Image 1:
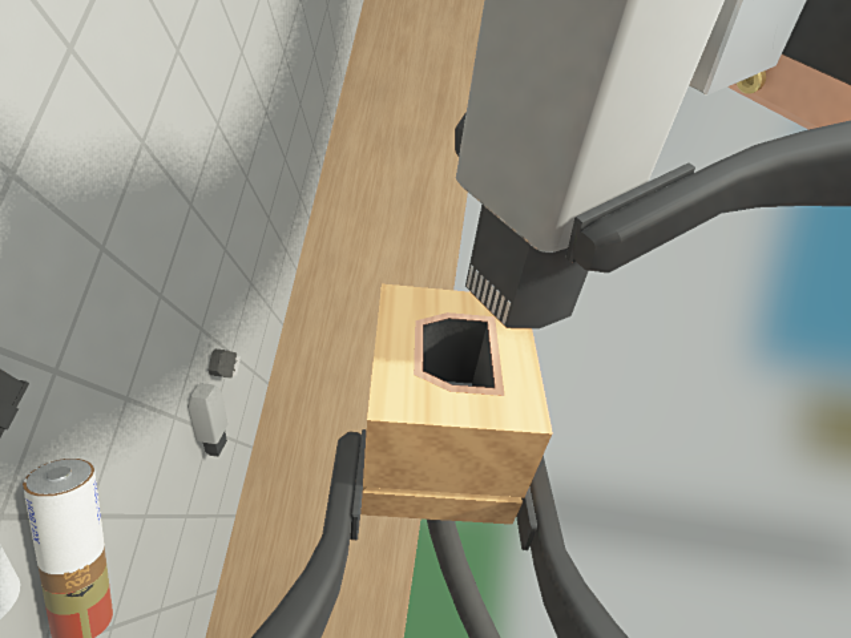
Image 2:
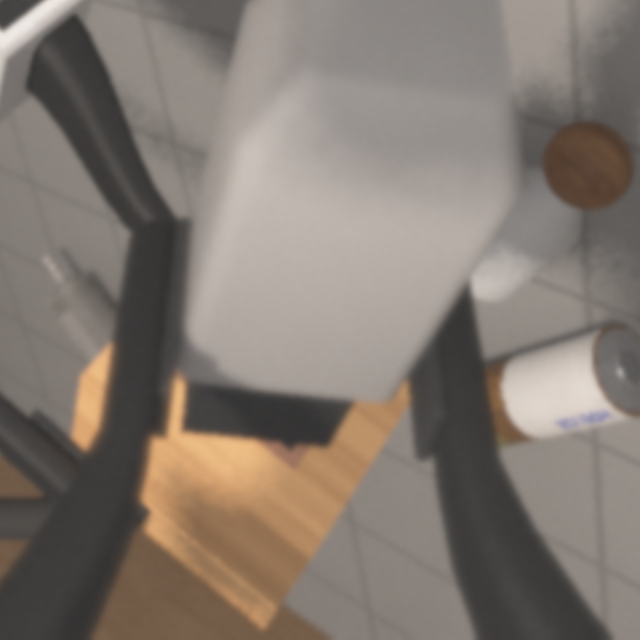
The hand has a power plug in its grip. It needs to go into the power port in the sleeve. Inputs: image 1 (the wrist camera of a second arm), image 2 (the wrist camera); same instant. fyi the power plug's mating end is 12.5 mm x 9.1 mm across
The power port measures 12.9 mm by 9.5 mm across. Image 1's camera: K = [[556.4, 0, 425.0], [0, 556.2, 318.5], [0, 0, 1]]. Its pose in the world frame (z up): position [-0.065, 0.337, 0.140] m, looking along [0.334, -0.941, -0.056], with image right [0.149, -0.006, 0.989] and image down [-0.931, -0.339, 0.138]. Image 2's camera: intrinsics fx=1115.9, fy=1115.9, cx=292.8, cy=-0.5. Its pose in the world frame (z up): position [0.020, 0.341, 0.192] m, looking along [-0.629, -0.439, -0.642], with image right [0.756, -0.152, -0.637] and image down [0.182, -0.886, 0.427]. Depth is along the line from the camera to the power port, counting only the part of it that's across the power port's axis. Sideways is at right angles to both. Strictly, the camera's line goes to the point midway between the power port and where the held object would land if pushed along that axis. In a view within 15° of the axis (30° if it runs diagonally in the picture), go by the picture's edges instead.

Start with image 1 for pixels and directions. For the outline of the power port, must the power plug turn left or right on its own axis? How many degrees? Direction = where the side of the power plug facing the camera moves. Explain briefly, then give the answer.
Across its tip, its midline runs from (483, 271) to (543, 328)
Matched to the power port, that would run from (507, 269) to (517, 331)
So it's rolled about 33° right
Answer: Left, 33°
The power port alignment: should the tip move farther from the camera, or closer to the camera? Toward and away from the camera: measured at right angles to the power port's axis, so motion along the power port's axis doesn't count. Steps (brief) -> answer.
Image 1: tip at (512, 298), power port at (457, 350)
Image 2: tip at (257, 388), power port at (263, 370)
Let g be the gap along the axis, d the offset away from image 1's camera, and s the offset to the right in image 1
s ≈ 5.4 mm
In image 1 it looks 8.1 mm out along the axis: 0.71 g + 0.7 d - 0.03 s = 8.1
In image 2 it looks 0.1 mm across the axis (right is positive): 0.89 d - 0.46 s = 0.1
Solving: g = 8.8 mm, d = 2.9 mm
Answer: Closer
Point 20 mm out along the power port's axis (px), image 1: (483, 226)
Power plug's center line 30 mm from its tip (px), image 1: (581, 54)
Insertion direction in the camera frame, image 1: [-0.11, 0.74, 0.67]
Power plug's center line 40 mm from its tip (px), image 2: (373, 109)
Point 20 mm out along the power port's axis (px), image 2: (307, 265)
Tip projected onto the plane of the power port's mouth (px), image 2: (240, 429)
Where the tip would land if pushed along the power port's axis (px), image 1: (498, 345)
